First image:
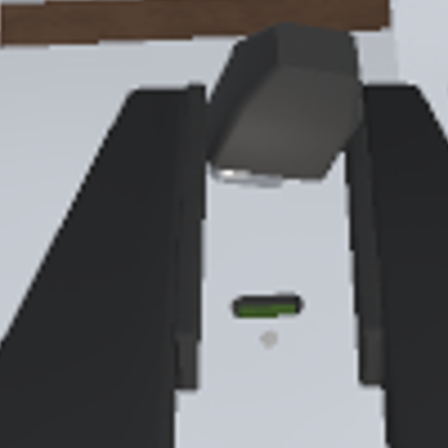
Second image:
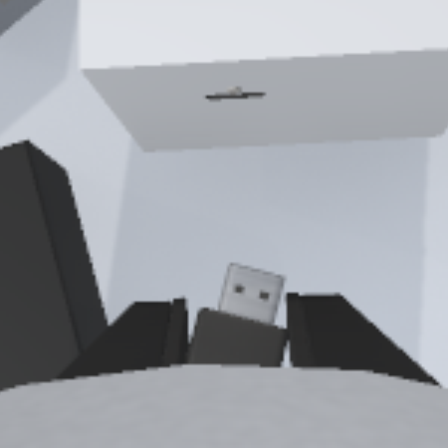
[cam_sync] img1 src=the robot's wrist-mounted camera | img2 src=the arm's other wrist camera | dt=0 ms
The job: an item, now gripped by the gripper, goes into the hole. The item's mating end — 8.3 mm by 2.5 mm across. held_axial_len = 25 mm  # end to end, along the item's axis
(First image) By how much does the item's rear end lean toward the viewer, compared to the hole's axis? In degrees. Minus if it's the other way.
-2

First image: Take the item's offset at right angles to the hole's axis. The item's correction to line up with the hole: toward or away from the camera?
Toward

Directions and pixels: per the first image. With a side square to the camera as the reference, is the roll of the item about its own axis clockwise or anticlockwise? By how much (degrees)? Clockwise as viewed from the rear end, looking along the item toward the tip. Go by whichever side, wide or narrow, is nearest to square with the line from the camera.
anticlockwise, 26°

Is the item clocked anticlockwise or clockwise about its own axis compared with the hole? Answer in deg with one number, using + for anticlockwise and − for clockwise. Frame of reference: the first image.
-2

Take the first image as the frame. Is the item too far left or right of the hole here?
left

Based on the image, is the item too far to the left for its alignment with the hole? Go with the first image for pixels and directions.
Yes
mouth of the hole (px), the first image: (267, 306)
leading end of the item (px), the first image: (245, 176)
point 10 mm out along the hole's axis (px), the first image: (266, 271)
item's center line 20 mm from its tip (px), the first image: (301, 76)
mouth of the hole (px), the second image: (235, 96)
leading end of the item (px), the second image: (257, 269)
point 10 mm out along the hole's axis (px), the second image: (238, 165)
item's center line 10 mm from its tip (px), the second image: (239, 339)
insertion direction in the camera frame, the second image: [-0.04, -0.98, 0.18]
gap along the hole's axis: 24.2 mm
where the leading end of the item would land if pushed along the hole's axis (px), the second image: (249, 103)
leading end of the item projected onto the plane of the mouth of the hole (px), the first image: (250, 270)

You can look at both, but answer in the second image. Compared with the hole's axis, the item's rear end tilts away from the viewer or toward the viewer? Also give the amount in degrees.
away, 2°
